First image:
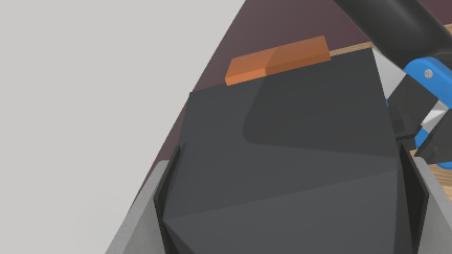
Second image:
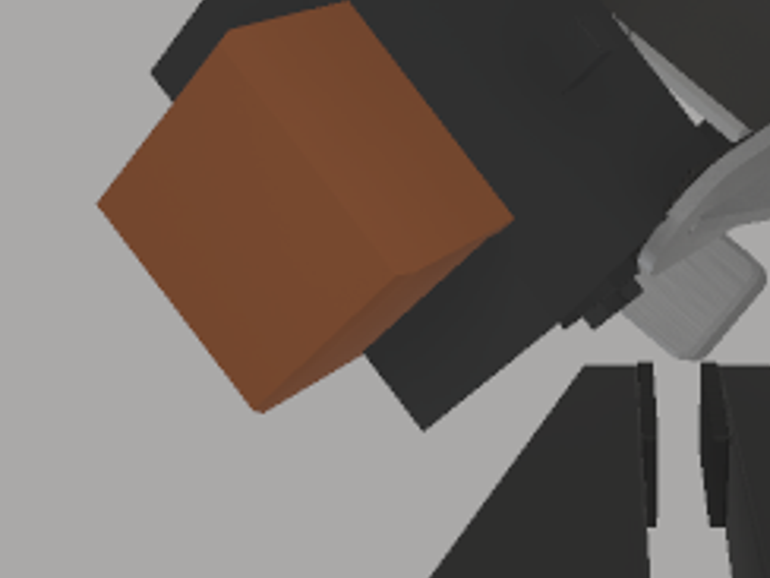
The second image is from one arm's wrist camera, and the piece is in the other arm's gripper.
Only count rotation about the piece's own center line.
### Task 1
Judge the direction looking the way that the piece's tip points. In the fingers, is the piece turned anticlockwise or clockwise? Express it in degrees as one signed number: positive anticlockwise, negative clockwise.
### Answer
14

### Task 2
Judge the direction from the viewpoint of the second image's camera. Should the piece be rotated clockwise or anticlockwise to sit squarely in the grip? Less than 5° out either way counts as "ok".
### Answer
Anticlockwise

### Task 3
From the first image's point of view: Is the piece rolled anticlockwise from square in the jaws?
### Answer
Yes
